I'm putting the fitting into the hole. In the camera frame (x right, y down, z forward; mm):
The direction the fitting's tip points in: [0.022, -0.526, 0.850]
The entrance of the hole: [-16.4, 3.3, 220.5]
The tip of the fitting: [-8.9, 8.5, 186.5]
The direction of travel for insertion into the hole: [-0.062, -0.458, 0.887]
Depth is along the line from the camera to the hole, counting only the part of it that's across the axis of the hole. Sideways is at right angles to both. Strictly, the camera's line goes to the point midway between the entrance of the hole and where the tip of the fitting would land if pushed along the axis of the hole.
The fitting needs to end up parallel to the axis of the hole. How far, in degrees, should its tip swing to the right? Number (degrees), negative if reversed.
-5
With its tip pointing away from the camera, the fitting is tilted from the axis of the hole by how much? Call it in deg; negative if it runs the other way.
-5
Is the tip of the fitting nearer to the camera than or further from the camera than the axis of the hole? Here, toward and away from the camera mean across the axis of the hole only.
nearer
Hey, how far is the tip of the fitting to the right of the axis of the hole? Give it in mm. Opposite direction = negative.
+5.2
